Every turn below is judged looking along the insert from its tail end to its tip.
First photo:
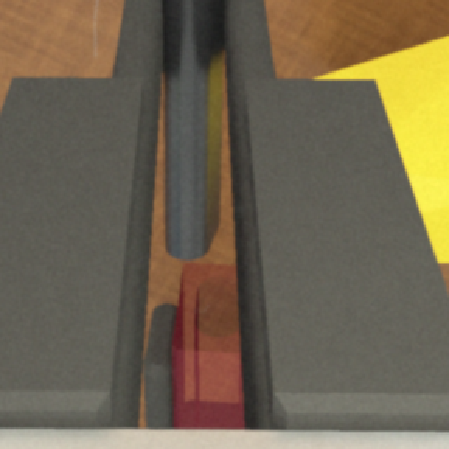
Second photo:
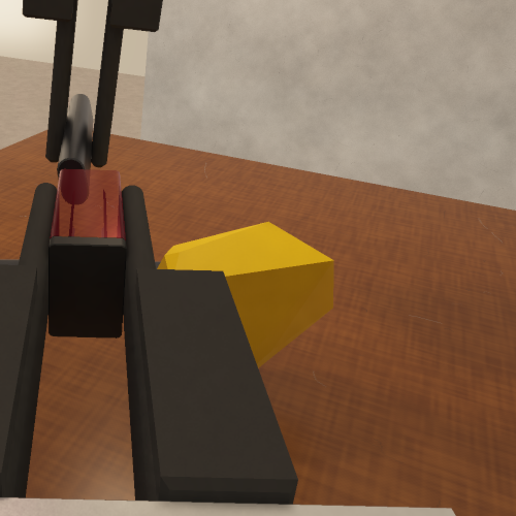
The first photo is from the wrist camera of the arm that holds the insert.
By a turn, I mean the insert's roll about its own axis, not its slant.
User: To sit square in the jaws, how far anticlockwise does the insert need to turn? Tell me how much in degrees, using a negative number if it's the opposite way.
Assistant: 16
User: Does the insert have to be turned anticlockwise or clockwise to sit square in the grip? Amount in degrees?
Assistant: anticlockwise, 16°
